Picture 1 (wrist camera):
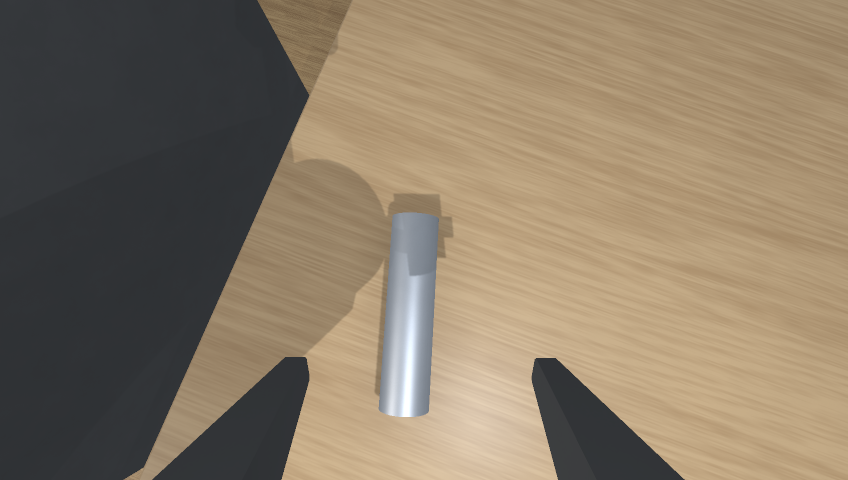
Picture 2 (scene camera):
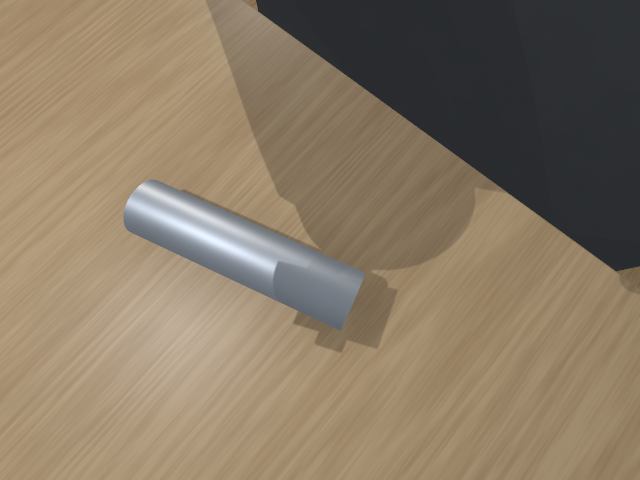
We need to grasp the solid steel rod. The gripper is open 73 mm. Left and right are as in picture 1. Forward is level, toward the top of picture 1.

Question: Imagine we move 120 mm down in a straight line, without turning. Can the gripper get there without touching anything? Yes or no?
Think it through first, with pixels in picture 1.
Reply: Path of the gripper's tip: (420, 367) to (421, 333)
Height above the table: 183 mm to 63 mm
Nothing is in the way.
Answer: Yes
